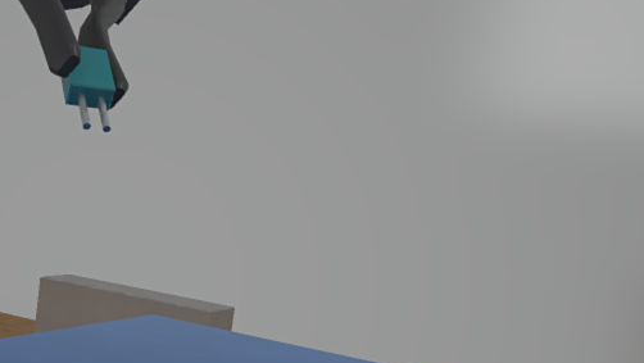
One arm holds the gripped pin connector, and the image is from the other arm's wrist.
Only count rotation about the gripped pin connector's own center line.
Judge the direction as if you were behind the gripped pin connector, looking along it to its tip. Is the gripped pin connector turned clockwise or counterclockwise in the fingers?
Clockwise
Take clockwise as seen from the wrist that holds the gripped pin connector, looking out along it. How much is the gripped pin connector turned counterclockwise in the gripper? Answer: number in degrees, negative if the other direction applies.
-29
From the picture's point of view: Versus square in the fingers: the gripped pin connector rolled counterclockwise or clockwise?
Counterclockwise
